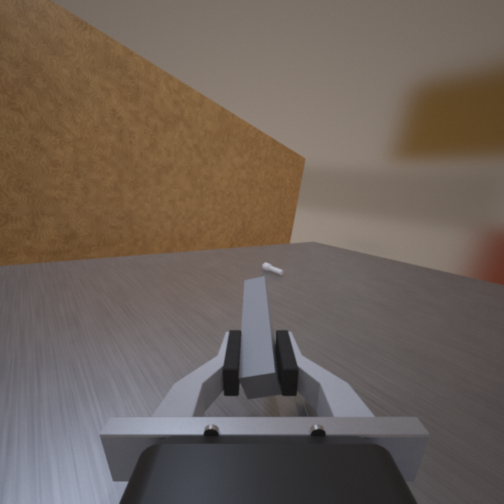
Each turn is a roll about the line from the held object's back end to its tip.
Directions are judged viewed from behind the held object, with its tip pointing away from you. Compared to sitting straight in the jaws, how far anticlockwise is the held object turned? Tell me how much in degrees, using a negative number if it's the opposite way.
14
